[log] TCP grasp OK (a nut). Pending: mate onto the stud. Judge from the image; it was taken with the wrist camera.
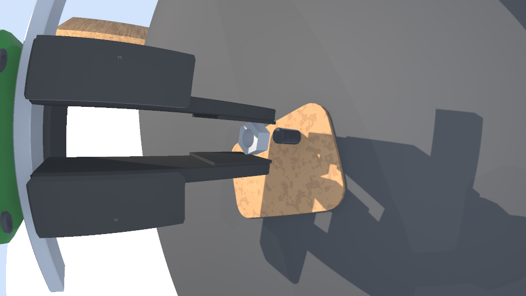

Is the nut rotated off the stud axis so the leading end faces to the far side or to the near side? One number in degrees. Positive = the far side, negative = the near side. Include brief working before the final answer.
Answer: Leading end at x=259, y=138
10 mm back along its center line: x=241, y=138
If it were straight, that would be at x=241, y=137
The difference has a component of 0.7 px to the near side
At about 1.31 px/mm, that's 0.7 / 1.31 = 0.5 mm
Its back end leans asin(0.5 / 10) = 3° that way, so its leading end points to the far side
Answer: 3

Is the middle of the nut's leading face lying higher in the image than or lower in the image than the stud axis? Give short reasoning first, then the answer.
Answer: Leading end at x=259, y=138, stud at x=277, y=135
Gap along the axis ≈ 10.5 mm
Pushed straight on, it lands at x=276, y=139
Its miss has a component of 4.5 px toward the bottom of the picture
Scale that way ≈ 2.08 px/mm
Offset = 4.5 / 2.08 = 2.2 mm
Answer: Lower

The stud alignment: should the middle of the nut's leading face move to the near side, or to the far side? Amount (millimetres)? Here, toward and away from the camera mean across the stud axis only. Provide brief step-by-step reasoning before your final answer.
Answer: Leading end at x=259, y=138, stud at x=277, y=135
Gap along the axis ≈ 10.5 mm
Pushed straight on, it lands at x=276, y=139
Its miss has a component of 0.3 px to the far side
Scale that way ≈ 1.41 px/mm
Offset = 0.3 / 1.41 = 0.2 mm
Answer: Near side, 0.2 mm

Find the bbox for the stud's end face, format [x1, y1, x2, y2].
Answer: [272, 127, 283, 143]

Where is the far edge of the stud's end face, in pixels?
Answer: x=272, y=135

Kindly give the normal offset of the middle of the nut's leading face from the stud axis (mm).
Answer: 2.2 mm
